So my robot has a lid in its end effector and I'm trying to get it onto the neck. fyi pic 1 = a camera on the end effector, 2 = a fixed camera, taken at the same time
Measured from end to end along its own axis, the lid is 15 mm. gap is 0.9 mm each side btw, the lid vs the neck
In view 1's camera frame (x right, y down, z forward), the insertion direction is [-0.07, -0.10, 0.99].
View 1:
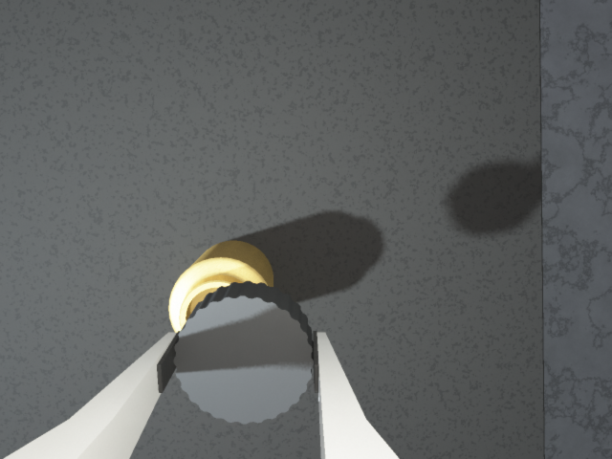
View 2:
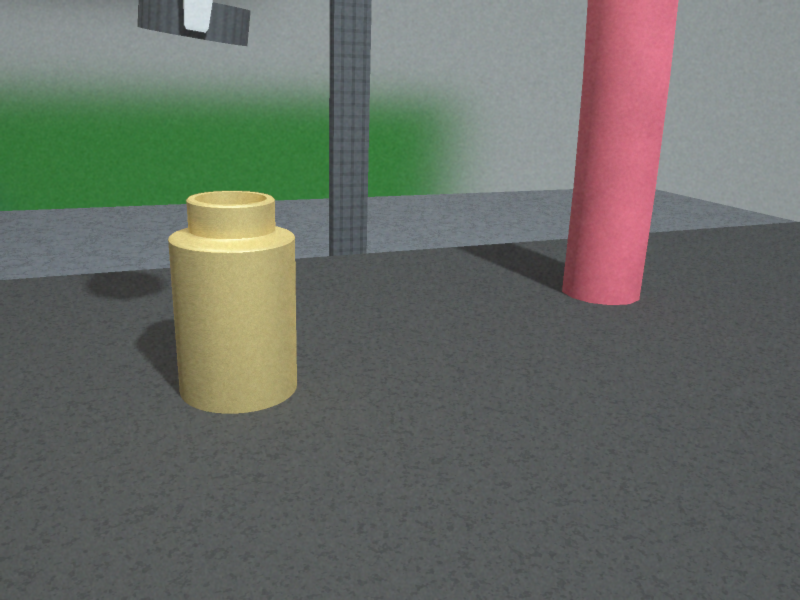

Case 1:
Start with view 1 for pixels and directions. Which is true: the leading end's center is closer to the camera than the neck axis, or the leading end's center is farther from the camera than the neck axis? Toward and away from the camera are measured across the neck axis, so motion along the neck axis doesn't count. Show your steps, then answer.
View 1: leading end at (248, 341), neck at (217, 318)
View 2: leading end at (193, 36), neck at (231, 198)
Let g be the gap along the axis, d the offset away from view 1's camera, and s the offset to the right in view 1
s ≈ 16.2 mm
In view 1 it looks 3.8 mm out along the axis: 0.3 g + 0.95 d - 0.1 s = 3.8
In view 2 it looks 73.1 mm out along the axis: 0.98 g - 0.04 d + 0.17 s = 73.1
Solving: g = 71.1 mm, d = -16.7 mm
Answer: Closer
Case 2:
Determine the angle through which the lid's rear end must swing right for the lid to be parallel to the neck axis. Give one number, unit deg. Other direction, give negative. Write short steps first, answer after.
Leading end at (248, 341)
10 mm back along its center line: (245, 354)
If it were straight, that would be at (247, 351)
The difference has a component of 0.8 px left
At about 2.81 px/mm, that's 0.8 / 2.81 = 0.3 mm
Its rear end leans asin(0.3 / 10) = 2° that way, so its leading end points right
Answer: 2
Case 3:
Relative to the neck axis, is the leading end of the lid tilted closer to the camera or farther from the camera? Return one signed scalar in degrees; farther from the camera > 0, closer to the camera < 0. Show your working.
If it were straight, the lid would be seen about 19° from end-on
It's seen about 27° from end-on
Its rear end leans 27 - 19 = 8° farther from the camera, so its leading end points closer to the camera
Answer: -8
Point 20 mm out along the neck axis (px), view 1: (212, 329)
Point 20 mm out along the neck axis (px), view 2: (229, 154)
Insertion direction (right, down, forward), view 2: [-0.04, 0.95, 0.32]
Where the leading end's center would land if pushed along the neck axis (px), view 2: (202, 191)
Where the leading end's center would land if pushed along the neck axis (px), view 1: (256, 296)
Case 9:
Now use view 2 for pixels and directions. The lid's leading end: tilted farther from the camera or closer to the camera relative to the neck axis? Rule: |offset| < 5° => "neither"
neither
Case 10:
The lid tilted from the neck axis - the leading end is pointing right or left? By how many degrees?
Left, 7°
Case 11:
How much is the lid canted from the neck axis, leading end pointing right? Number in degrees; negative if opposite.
-7
